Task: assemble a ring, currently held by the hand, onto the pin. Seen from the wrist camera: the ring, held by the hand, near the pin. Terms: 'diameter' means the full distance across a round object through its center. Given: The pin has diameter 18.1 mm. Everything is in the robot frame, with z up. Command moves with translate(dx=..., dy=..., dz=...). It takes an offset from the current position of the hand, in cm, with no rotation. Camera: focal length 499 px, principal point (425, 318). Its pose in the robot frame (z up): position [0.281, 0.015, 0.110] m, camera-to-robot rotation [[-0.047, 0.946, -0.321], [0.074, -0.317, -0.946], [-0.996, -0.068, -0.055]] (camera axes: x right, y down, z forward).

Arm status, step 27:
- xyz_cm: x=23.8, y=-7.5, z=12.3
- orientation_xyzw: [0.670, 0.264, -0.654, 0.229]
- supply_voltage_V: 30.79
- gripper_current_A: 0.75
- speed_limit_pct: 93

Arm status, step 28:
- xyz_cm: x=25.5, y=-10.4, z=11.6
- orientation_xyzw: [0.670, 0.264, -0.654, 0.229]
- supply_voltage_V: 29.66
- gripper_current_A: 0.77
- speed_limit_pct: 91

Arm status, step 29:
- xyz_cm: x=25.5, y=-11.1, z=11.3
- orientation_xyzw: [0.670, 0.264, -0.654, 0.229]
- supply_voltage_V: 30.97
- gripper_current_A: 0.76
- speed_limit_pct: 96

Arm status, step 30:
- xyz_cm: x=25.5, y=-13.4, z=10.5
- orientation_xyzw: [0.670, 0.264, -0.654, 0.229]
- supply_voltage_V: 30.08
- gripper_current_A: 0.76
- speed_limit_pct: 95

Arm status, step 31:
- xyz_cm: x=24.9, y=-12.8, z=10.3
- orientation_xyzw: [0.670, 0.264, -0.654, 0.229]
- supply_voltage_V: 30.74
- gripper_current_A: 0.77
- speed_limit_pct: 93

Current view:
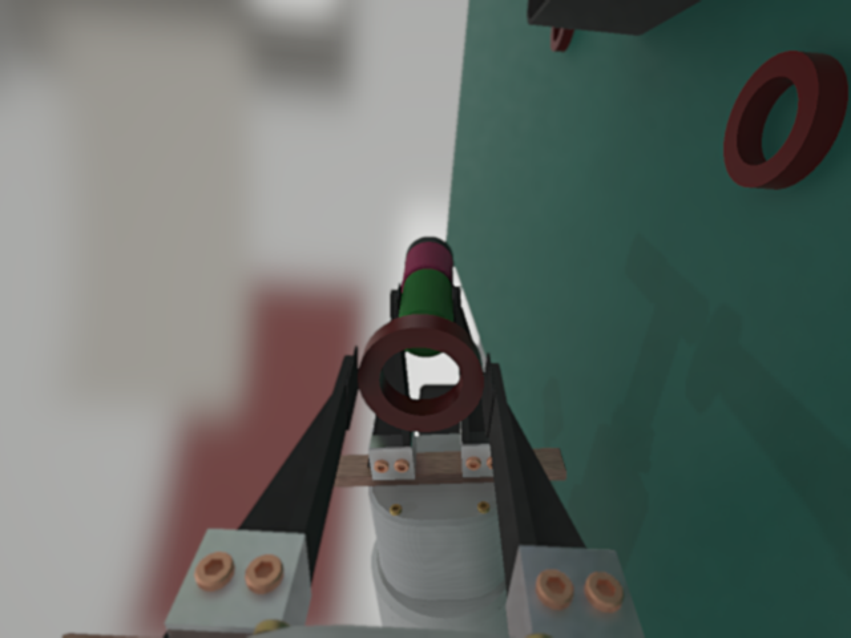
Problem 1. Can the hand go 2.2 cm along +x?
translate(dx=2.2, dy=0.0, dz=0.0)
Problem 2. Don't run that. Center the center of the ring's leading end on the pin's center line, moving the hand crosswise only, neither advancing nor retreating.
translate(dx=-0.4, dy=0.5, dz=0.0)
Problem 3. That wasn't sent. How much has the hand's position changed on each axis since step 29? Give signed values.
x=-0.6, y=-1.7, z=-1.0
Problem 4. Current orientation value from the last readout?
[0.670, 0.264, -0.654, 0.229]
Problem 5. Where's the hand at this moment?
x=24.9, y=-12.8, z=10.3
